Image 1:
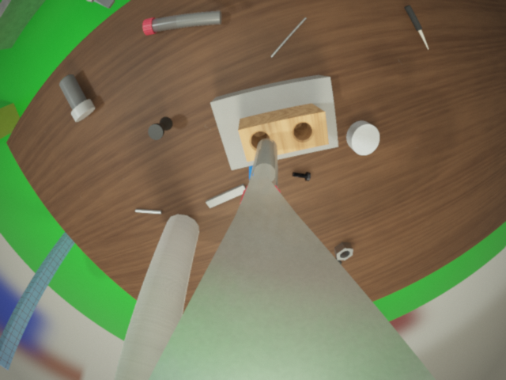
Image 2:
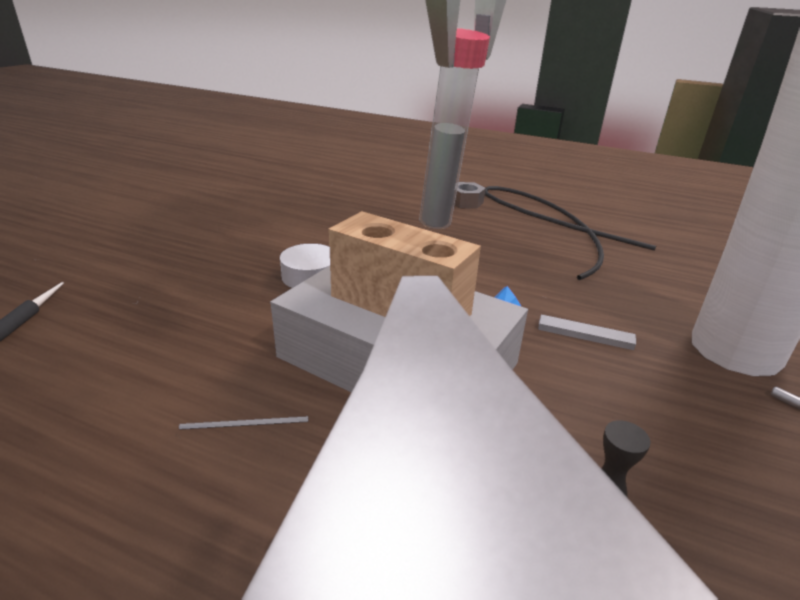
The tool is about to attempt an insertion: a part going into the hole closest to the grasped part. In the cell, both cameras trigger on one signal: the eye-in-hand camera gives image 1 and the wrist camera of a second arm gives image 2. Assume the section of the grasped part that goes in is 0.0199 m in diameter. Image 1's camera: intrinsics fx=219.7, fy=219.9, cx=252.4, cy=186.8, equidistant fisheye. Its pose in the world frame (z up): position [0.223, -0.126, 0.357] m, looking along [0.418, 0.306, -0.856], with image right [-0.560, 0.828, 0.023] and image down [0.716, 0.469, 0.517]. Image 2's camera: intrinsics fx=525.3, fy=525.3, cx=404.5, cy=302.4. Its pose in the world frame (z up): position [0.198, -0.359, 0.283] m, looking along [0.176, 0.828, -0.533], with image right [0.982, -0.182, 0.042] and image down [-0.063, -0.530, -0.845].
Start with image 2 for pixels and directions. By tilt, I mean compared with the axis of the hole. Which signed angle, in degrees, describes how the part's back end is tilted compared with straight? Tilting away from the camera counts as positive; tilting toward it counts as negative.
-5°
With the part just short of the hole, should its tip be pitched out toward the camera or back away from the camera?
Out toward the camera
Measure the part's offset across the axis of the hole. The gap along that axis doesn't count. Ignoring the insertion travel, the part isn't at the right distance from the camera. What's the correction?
Bring it closer to the camera.
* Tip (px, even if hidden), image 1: (267, 147)
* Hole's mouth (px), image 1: (260, 141)
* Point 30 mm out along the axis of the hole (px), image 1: (262, 151)
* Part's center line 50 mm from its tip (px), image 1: (265, 168)
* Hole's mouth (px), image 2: (438, 248)
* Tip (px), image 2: (434, 222)
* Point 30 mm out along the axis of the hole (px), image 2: (442, 203)
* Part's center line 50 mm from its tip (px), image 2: (447, 143)
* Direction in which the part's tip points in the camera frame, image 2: [-0.11, 0.79, 0.61]
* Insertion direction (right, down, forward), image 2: [-0.04, 0.85, 0.53]
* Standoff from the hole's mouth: 1.6 cm
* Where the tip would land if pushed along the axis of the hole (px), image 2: (433, 245)
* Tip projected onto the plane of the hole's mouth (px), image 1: (266, 142)
